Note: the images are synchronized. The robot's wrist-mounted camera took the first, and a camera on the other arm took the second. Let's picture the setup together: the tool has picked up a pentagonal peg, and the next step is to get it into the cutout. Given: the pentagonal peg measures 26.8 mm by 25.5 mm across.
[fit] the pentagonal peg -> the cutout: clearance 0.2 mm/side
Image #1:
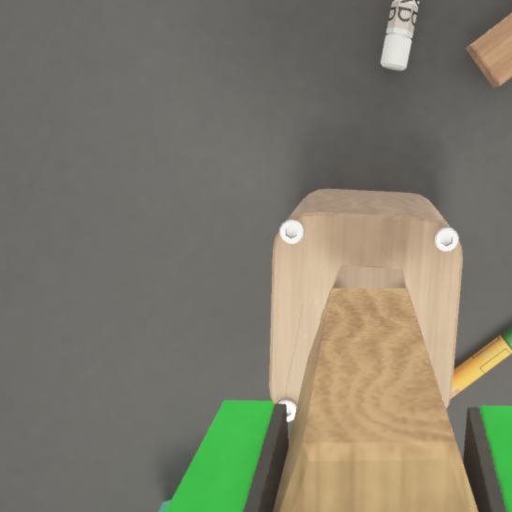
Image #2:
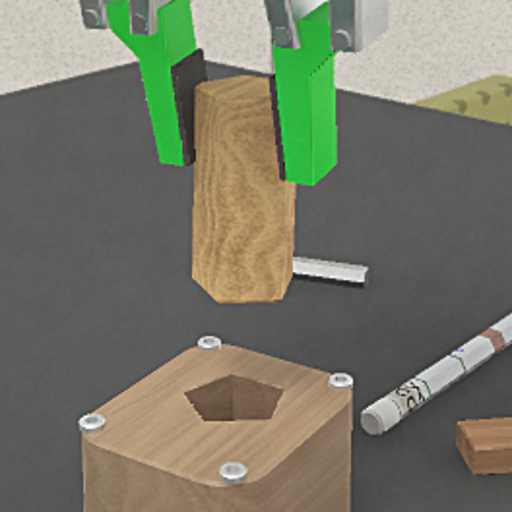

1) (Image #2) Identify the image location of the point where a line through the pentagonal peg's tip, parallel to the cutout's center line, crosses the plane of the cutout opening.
(244, 389)
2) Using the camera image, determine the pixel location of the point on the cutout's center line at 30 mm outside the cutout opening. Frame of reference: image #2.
(234, 294)
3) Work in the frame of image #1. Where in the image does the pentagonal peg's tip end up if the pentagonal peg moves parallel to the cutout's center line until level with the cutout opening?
(368, 288)
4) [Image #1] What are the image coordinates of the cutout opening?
(368, 306)
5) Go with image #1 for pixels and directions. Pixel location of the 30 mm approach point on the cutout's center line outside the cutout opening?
(369, 359)
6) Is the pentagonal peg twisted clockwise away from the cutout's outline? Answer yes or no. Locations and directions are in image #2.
No
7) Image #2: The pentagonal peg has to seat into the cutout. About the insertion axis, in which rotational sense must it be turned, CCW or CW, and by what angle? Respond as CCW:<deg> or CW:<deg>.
CW:3
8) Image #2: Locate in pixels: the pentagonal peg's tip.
(244, 287)
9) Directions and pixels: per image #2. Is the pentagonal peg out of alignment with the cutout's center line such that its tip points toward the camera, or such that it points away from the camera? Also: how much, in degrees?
toward, 1°
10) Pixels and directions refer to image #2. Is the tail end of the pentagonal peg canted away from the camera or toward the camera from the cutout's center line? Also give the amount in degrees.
away, 1°
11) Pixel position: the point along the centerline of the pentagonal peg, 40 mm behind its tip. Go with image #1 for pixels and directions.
(374, 456)
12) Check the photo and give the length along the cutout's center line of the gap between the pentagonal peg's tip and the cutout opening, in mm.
30.0 mm
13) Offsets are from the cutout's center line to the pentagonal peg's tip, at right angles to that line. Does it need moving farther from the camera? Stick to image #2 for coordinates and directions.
No.
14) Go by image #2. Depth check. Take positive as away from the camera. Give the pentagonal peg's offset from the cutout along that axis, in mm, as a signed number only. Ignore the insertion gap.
+4.8
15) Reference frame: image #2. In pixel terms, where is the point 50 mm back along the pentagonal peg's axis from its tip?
(249, 104)
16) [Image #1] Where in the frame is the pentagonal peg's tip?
(369, 336)
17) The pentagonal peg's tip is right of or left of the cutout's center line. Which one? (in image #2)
right
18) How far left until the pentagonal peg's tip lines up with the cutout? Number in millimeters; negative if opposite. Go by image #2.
2.6
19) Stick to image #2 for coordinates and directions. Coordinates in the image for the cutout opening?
(234, 397)
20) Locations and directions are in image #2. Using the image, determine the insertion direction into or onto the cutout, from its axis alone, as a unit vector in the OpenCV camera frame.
[0.01, 0.96, 0.29]
